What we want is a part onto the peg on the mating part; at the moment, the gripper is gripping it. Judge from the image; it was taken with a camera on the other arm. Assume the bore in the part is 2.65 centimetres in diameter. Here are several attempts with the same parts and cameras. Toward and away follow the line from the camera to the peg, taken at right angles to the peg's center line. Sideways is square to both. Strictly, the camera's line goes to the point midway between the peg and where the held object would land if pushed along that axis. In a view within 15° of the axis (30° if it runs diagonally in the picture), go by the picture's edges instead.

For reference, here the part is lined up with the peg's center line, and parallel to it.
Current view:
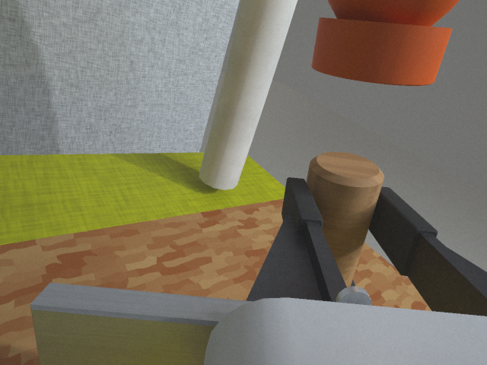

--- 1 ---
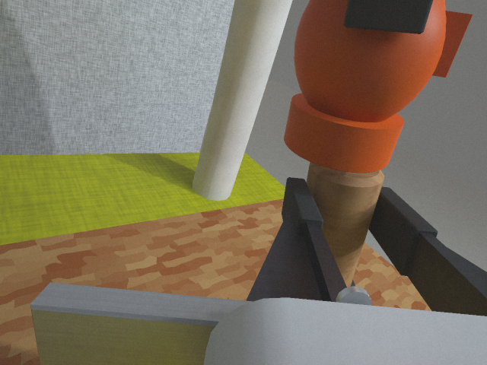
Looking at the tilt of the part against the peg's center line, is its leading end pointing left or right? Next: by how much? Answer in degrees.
left, 3.5°
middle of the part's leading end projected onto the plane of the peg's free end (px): [331, 162]
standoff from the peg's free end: 0.54 cm
